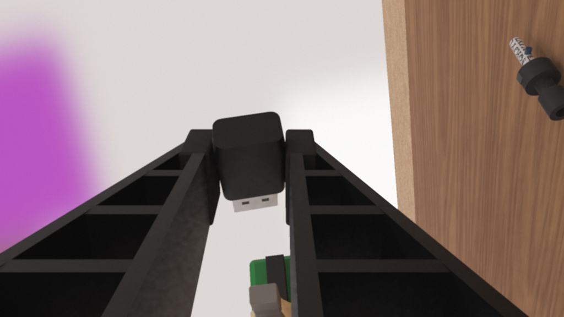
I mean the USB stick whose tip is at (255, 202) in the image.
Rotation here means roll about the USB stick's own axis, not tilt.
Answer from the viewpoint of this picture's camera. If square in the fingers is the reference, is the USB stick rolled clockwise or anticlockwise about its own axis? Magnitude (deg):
Anticlockwise, 10°
